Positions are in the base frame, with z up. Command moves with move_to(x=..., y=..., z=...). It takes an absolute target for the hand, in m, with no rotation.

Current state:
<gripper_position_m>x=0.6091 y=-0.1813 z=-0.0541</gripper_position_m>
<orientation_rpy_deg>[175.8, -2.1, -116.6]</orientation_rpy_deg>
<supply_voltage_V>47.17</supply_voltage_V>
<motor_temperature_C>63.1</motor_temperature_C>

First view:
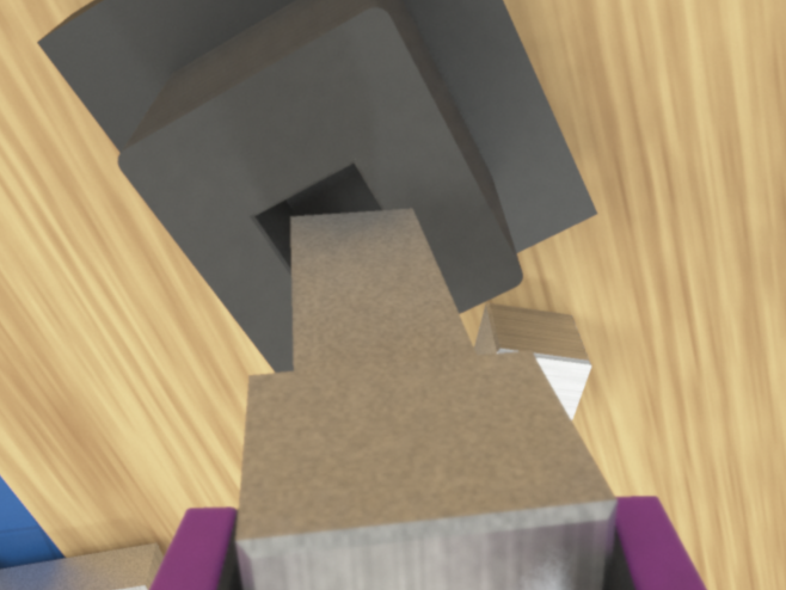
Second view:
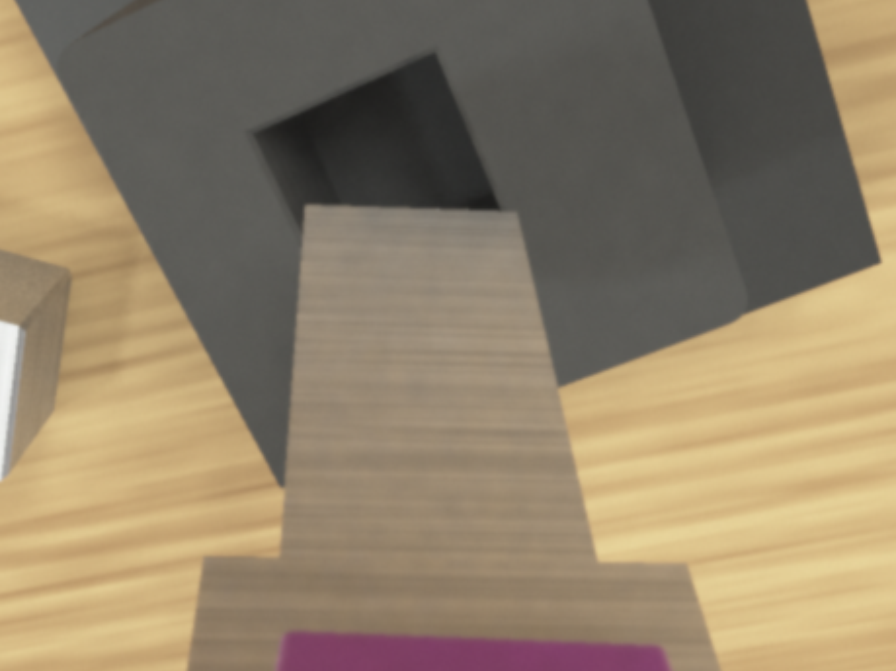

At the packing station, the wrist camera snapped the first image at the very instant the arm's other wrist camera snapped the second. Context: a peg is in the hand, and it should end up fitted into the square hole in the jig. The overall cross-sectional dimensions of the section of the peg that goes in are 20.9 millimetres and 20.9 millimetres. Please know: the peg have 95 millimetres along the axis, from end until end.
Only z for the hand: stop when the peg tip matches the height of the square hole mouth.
move_to(x=0.6091, y=-0.1813, z=-0.0782)
